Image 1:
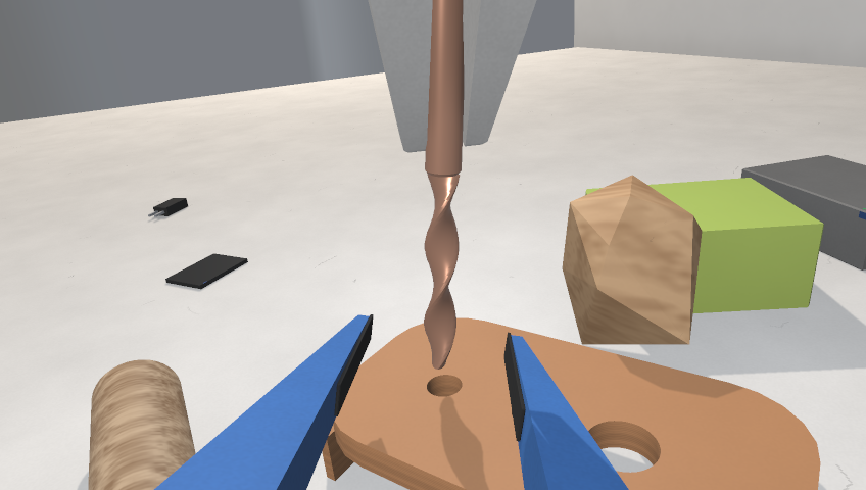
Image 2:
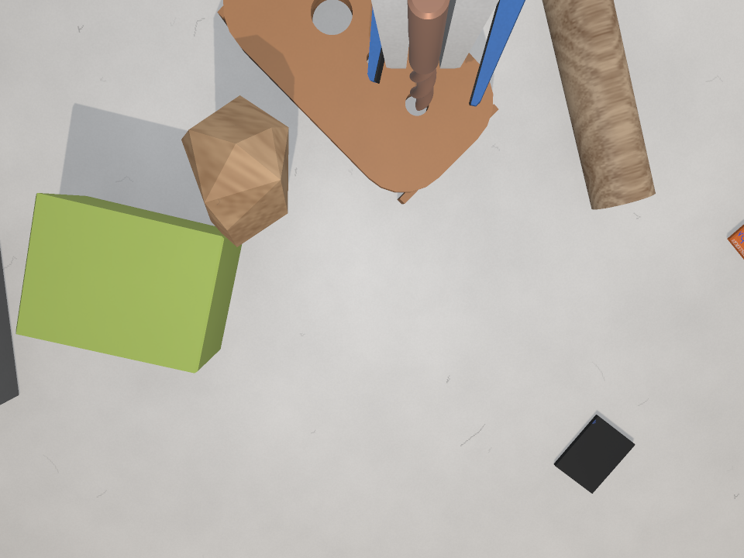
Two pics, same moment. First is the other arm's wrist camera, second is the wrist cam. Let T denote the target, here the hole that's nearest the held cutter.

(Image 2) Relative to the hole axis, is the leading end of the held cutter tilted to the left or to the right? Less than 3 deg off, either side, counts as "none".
Right
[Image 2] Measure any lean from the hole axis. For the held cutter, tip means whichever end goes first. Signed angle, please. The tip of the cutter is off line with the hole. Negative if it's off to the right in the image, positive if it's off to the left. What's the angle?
-6°
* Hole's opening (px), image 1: [444, 385]
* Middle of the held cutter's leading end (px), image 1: [439, 360]
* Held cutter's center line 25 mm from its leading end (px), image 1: [441, 273]
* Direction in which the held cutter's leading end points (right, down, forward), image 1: [-0.01, 0.93, 0.37]
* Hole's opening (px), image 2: [417, 103]
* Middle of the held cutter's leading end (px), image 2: [421, 99]
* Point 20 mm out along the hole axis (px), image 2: [423, 90]
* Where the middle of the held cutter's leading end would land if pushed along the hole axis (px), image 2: [418, 104]
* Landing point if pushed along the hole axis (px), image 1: [441, 385]
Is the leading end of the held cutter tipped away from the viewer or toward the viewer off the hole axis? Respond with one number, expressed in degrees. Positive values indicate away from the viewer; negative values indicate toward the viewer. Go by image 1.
-1
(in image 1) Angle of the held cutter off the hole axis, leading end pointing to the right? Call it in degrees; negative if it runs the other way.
-6
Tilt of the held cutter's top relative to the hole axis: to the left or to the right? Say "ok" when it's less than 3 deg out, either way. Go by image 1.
Right
